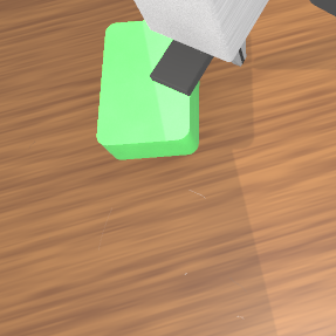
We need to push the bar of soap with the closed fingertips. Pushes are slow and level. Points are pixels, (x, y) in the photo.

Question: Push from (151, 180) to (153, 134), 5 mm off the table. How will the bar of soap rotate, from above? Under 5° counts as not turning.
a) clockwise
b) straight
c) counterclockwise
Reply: b
